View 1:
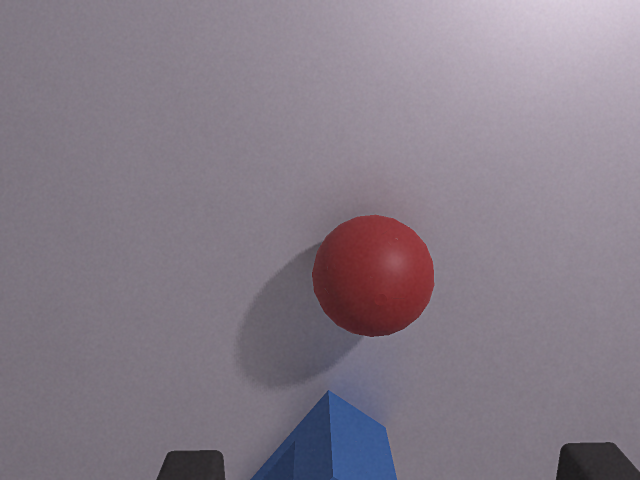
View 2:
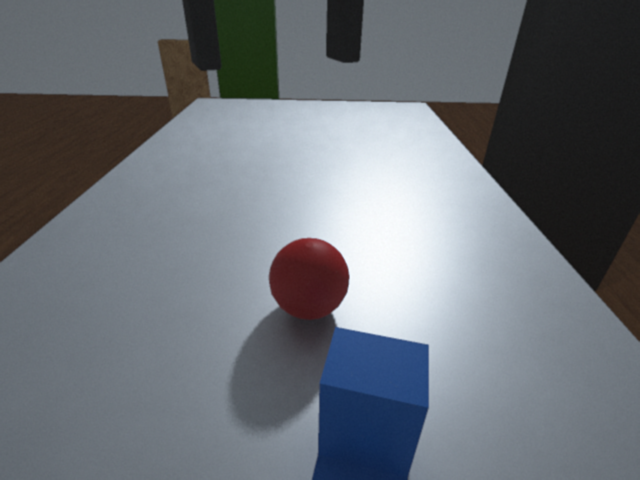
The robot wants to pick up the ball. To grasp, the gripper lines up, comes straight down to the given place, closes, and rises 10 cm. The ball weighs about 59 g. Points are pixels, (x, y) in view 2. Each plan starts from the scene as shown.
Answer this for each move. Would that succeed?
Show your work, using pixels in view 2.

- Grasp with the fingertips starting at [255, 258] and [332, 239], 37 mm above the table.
Way in: clear.
The fingers overlap it by 16 mm from their tips.
They meet a corner or a slope.
That's too steep for friction to hold.
Answer: No.

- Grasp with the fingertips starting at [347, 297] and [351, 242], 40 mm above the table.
Way in: clear.
The fingers overlap it by 12 mm from their tips.
They meet a corner or a slope.
That's too steep for friction to hold.
Answer: No.

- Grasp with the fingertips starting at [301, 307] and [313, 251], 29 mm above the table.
Way in: clear.
The fingers overlap it by 28 mm from their tips.
Width at the pads: 56 mm
Once gripped, the pads press on it about 10° from head-on.
Weight: about 59 g
Center of mass: [309, 278], 1 mm horizontally from the middle of where it's gripped
The pads can hold that.
Answer: Yes.
